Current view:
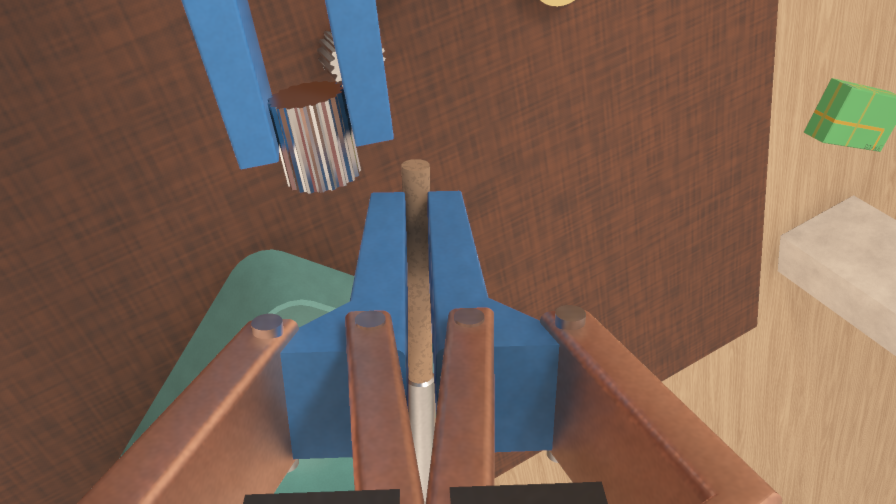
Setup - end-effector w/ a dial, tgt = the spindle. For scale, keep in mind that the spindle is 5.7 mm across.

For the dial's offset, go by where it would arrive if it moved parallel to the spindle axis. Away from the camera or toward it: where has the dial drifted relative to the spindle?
Toward it

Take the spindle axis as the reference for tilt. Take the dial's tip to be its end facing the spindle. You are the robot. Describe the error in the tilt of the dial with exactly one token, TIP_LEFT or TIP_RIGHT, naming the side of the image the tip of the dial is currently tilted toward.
TIP_RIGHT

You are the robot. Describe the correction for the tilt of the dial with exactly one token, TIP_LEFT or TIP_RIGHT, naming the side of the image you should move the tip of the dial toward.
TIP_LEFT

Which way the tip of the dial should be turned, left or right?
It should be turned to the left.

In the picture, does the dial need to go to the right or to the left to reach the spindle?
It needs to go to the right.
